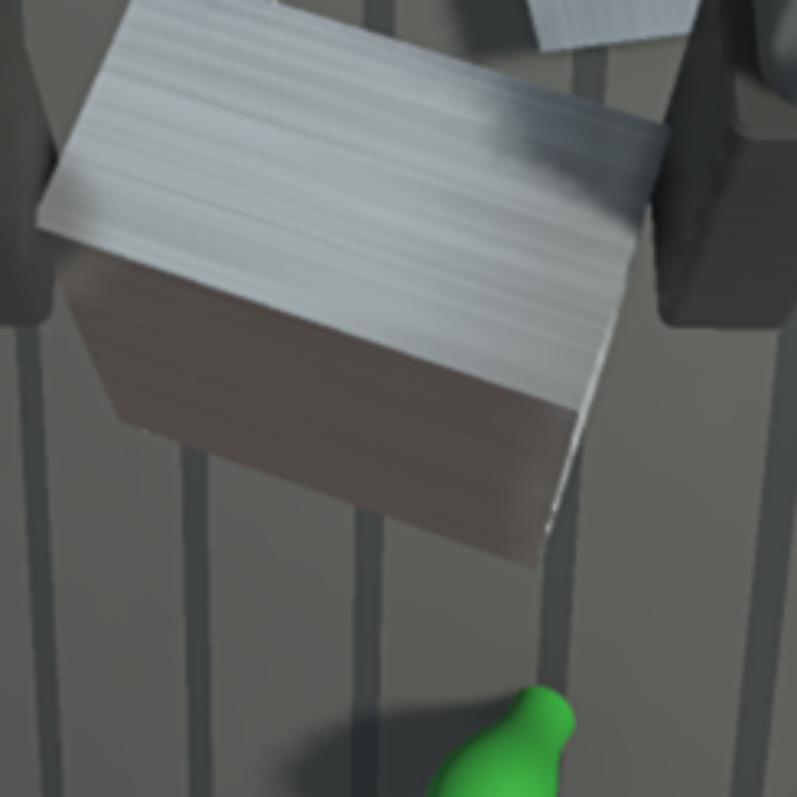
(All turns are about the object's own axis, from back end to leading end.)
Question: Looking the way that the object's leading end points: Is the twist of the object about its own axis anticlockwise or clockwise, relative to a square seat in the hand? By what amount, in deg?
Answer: 20° clockwise

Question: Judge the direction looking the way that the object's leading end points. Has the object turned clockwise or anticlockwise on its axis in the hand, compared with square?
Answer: Clockwise

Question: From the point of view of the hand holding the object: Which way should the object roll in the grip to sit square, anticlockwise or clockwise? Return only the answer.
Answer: Anticlockwise

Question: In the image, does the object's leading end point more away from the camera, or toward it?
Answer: Away

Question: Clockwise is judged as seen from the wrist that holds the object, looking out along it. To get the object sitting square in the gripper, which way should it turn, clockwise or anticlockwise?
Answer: Anticlockwise
